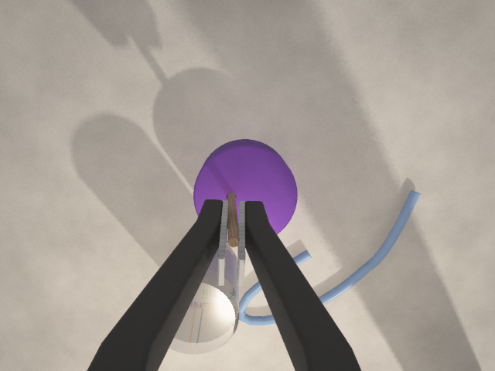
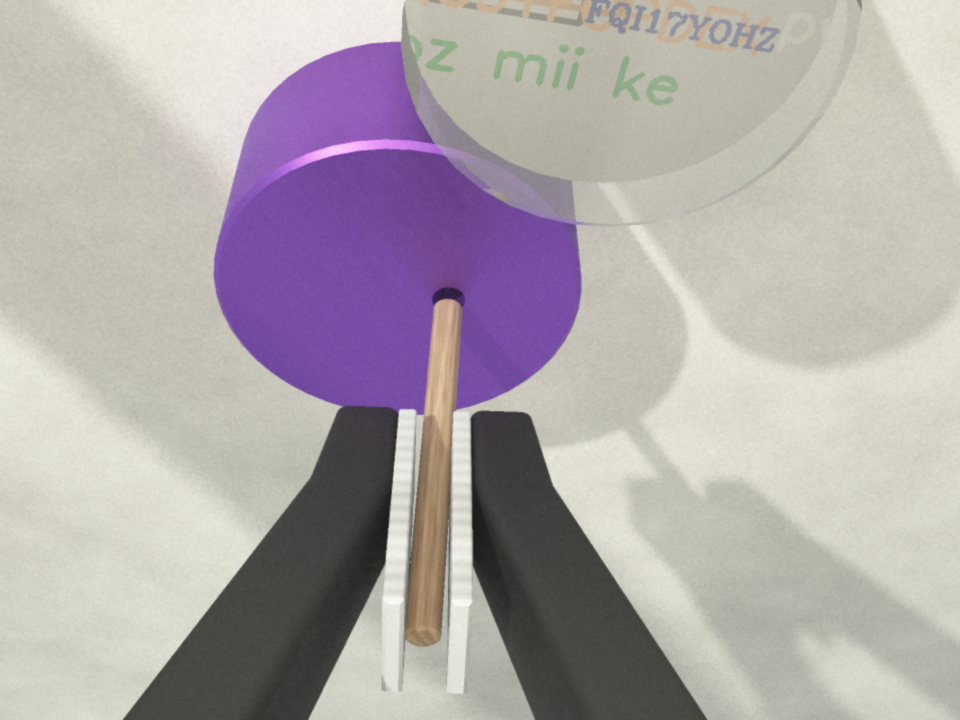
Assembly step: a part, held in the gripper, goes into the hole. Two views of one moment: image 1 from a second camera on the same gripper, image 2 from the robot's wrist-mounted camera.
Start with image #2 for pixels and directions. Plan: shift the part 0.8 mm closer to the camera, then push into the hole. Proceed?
Yes. It's already straight, so go ahead.
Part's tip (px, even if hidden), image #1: [231, 196]
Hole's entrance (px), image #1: [231, 196]
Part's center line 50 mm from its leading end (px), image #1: [233, 231]
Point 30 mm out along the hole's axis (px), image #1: [230, 214]
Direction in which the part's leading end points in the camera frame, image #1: [-0.06, -0.26, 0.96]
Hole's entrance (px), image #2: [448, 299]
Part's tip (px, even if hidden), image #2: [448, 308]
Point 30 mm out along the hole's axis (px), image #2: [445, 439]
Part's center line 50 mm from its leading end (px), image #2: [428, 564]
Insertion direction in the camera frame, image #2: [0.00, -0.71, 0.70]
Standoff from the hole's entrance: 1.1 mm
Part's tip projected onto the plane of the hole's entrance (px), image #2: [448, 303]
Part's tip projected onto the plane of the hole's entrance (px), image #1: [231, 195]

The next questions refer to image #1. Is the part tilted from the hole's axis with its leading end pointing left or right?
Left

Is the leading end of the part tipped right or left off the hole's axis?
Left
